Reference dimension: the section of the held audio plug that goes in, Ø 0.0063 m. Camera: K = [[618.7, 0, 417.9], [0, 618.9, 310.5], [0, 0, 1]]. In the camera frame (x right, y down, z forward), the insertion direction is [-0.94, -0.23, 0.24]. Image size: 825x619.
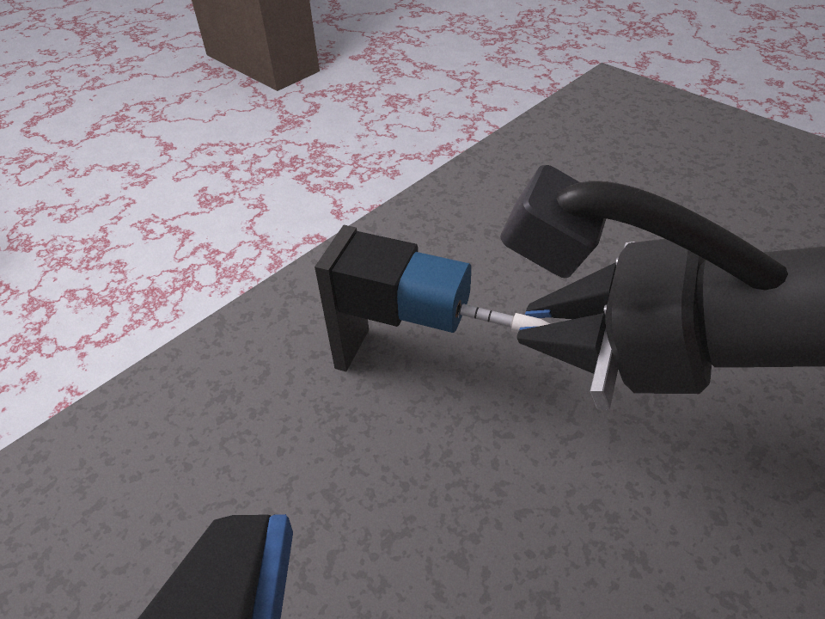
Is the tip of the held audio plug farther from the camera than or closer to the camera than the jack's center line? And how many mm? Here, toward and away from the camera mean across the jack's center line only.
Can't tell exactly from this view: somewhere between 10.0 mm closer and 3.0 mm farther. A closer look or another angle would help.

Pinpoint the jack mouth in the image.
(458, 308)

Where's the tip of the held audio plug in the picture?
(460, 308)

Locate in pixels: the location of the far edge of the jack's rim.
(459, 309)

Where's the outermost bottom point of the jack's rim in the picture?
(456, 314)

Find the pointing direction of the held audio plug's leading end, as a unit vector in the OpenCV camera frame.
[-0.94, -0.24, 0.24]

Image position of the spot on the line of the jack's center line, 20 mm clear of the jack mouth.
(493, 317)

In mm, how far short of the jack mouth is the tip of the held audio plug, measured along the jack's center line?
1.1 mm

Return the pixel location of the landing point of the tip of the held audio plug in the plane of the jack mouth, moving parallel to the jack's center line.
(458, 308)
